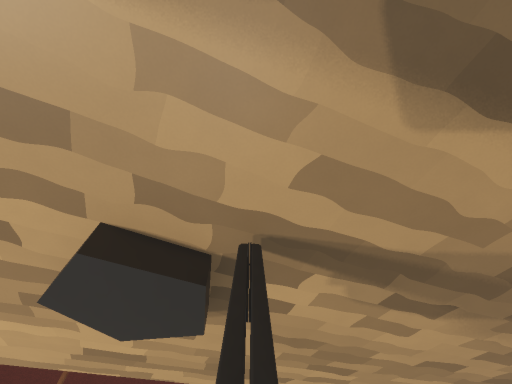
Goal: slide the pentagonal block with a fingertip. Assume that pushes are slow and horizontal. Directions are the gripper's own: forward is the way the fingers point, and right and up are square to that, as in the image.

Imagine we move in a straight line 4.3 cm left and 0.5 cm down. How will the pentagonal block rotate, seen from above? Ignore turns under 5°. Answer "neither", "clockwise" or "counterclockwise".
counterclockwise

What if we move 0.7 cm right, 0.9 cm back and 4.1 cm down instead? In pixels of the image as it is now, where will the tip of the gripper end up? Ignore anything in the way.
[262, 313]

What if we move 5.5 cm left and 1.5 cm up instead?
[112, 223]
